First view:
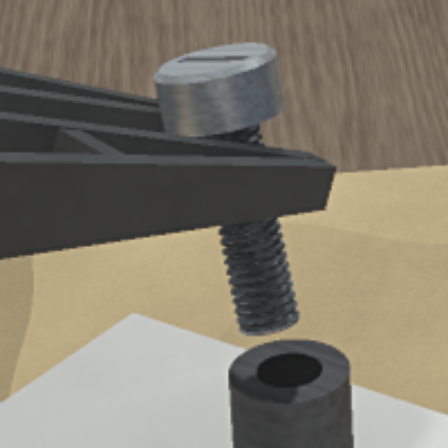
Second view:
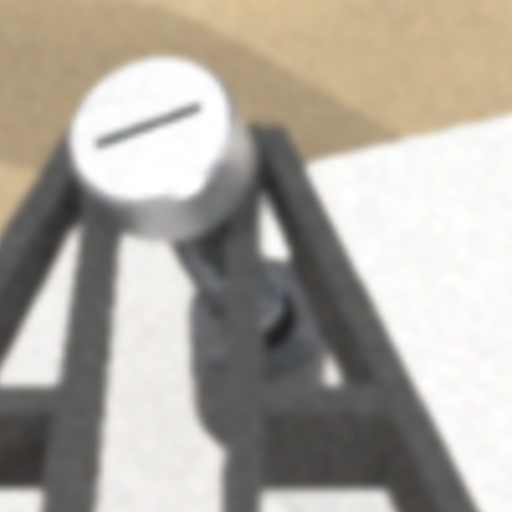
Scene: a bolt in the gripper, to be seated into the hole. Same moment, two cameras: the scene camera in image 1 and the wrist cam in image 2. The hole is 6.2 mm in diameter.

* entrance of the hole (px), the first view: (289, 370)
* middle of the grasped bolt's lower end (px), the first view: (269, 325)
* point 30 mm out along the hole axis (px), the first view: (273, 77)
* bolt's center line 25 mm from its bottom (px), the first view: (215, 66)
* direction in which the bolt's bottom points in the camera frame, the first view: [0.19, 0.97, 0.17]
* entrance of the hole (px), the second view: (258, 317)
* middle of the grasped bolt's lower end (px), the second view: (246, 302)
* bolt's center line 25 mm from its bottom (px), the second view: (151, 131)
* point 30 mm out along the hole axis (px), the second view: (259, 109)
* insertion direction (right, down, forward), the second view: [0.00, 0.55, 0.83]
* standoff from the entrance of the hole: 5 mm
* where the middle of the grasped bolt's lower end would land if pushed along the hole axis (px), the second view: (247, 331)
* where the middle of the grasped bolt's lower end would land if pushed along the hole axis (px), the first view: (272, 371)

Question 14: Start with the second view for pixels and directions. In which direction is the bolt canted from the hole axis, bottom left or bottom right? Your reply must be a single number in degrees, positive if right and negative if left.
14.2

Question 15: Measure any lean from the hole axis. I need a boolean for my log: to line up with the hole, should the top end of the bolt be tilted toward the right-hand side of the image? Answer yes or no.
yes

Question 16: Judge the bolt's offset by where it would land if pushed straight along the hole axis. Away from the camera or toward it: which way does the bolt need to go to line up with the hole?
away

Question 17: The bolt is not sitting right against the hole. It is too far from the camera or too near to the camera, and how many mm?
Too near to the camera, by 1 mm.

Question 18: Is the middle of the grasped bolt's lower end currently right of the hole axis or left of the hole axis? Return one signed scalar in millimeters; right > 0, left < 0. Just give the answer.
-1

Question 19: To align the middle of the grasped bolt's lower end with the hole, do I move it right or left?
right
